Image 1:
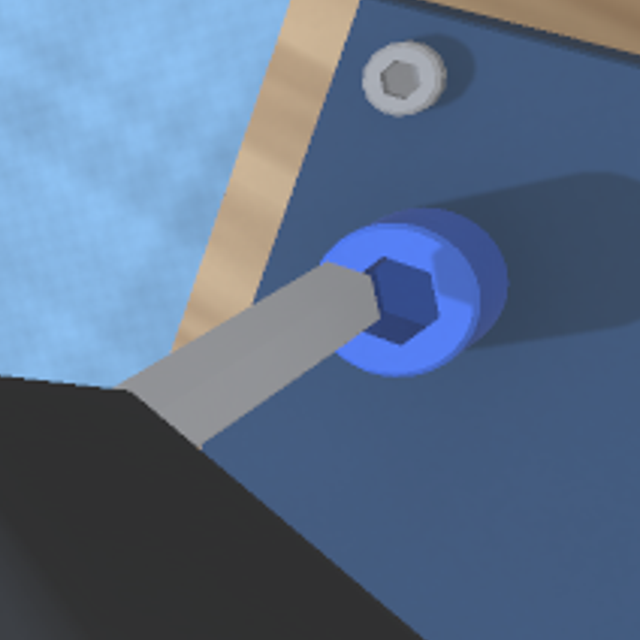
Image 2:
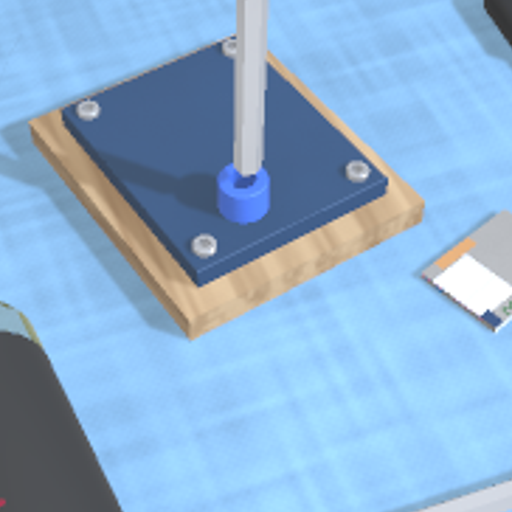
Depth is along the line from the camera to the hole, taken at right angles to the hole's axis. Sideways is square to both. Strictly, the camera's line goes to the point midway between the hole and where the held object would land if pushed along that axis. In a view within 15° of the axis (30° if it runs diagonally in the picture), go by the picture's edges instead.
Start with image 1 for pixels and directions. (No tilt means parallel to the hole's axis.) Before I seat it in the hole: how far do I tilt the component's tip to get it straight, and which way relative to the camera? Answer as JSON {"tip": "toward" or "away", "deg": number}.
{"tip": "away", "deg": 2}
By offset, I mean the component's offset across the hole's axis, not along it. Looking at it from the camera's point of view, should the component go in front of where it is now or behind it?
front
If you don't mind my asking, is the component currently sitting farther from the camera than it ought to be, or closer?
farther
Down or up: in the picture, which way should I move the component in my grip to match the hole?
down
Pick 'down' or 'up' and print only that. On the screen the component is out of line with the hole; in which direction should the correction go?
down
